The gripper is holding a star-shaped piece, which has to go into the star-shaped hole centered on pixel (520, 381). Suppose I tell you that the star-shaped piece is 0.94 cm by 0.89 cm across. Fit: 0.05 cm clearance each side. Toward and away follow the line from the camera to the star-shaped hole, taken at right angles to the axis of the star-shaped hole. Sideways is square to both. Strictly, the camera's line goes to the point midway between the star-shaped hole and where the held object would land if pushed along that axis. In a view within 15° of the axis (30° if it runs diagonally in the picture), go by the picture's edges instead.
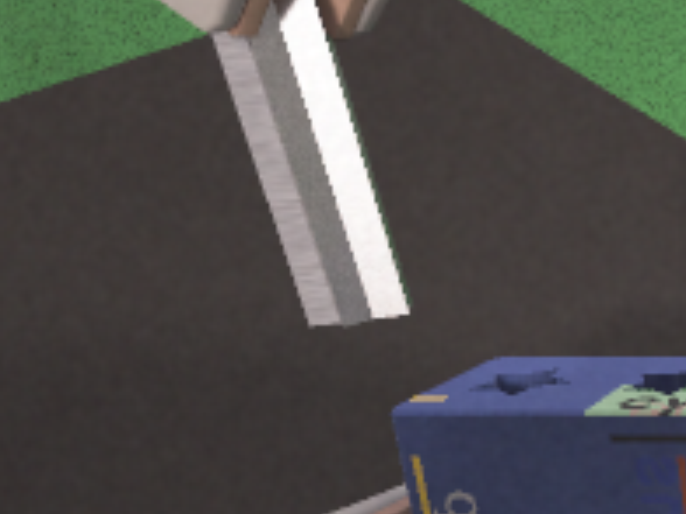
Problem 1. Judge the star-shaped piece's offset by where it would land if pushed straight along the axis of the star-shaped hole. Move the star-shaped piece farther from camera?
Yes

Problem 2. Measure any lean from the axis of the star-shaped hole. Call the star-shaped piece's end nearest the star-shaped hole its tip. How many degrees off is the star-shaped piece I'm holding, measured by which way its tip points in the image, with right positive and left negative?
4.9°

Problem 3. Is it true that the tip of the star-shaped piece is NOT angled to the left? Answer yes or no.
yes

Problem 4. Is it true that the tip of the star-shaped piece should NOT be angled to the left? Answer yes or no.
no

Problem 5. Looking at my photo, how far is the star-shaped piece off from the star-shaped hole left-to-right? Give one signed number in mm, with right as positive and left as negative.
-13 mm

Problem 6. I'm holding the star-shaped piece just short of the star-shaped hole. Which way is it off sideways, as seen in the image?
Left.
